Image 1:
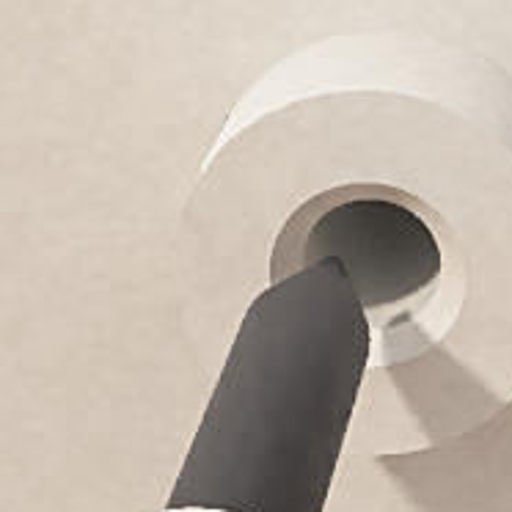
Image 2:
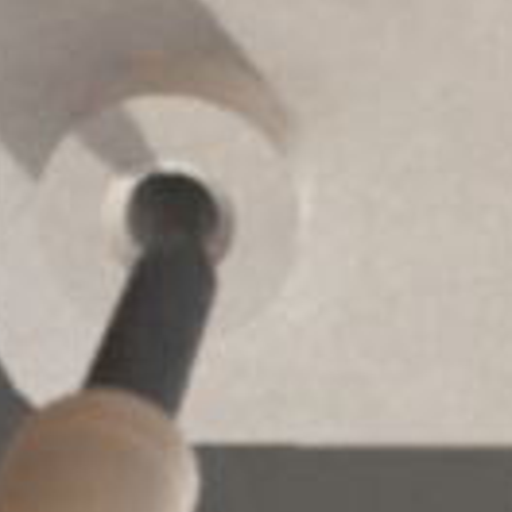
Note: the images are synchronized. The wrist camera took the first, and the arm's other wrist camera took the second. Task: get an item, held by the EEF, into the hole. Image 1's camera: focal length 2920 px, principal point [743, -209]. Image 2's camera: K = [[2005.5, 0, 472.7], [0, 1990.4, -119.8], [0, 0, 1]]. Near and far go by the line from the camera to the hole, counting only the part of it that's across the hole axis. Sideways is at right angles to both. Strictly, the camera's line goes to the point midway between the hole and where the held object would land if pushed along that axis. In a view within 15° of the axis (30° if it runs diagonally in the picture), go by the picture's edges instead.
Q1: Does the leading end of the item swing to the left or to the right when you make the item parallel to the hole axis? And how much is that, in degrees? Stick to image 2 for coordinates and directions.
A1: 0°

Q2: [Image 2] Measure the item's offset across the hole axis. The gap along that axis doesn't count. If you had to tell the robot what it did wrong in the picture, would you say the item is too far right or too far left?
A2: I'd say it's too far right.

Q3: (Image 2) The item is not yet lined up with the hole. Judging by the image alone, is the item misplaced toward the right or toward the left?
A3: Toward the right

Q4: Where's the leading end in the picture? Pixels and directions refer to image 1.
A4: [332, 263]

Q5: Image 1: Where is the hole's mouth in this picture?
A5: [368, 275]

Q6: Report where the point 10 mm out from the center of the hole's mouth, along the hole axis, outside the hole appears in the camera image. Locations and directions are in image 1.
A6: [339, 365]

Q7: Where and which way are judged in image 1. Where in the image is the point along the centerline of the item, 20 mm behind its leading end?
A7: [263, 457]

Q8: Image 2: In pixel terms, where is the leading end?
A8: [191, 232]

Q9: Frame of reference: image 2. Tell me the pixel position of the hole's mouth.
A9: [168, 222]

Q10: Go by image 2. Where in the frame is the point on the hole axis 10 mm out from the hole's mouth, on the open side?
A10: [144, 280]

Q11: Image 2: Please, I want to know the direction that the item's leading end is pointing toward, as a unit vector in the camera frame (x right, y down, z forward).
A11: [0.00, -0.20, 0.98]

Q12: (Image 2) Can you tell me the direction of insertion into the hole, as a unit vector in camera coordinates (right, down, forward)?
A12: [0.00, -0.20, 0.98]

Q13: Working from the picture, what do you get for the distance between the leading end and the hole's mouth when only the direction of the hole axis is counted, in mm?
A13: 0.1 mm

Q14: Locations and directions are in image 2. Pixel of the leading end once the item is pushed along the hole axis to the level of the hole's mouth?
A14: [192, 231]

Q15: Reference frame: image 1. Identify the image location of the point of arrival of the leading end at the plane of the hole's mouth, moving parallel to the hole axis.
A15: [332, 262]

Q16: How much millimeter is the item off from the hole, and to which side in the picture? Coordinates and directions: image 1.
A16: 1.7 mm to the left

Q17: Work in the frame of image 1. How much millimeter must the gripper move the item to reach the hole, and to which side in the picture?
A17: 1.7 mm to the right
